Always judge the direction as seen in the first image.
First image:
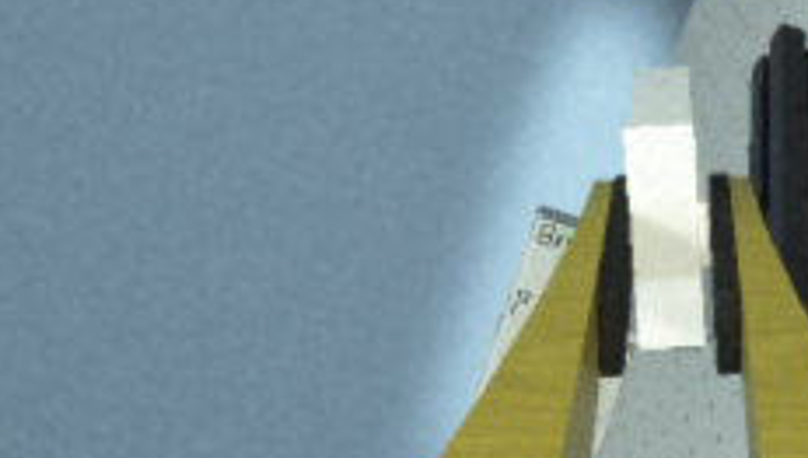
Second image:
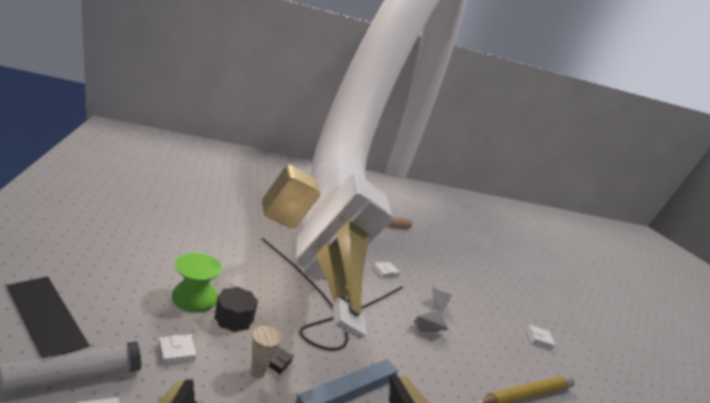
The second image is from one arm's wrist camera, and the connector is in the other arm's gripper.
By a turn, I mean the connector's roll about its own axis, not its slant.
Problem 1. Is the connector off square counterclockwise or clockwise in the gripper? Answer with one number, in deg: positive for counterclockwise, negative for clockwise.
2
